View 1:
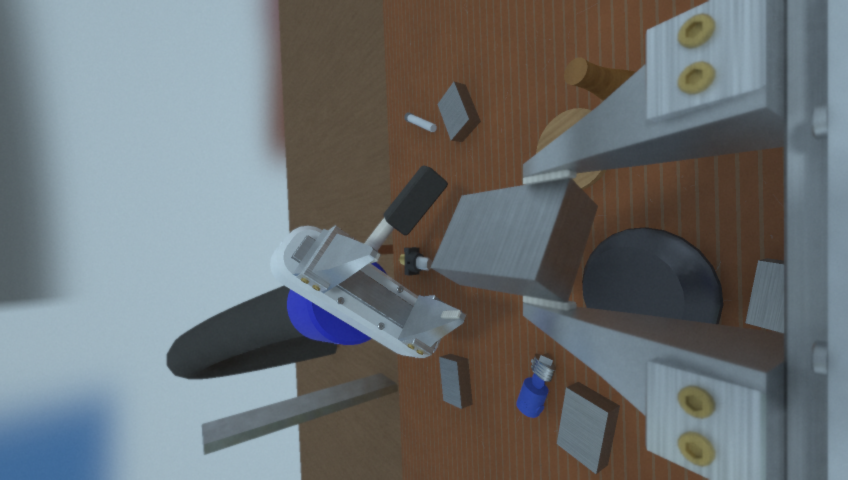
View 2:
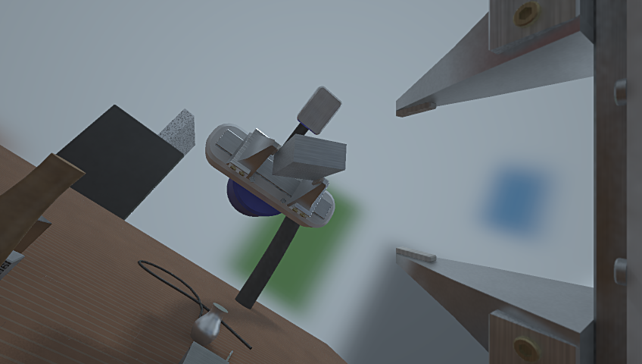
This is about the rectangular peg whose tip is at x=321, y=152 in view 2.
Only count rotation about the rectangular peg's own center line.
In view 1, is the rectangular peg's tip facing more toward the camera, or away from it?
Away
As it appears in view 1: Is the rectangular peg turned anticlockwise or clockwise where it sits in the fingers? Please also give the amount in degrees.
28.3° clockwise
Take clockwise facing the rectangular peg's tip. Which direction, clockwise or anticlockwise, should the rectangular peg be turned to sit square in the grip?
Clockwise
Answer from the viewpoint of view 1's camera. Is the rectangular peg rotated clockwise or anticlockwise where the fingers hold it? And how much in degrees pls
28.3° clockwise
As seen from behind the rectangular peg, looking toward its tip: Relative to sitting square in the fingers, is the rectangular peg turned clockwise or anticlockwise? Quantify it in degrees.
28.3° clockwise
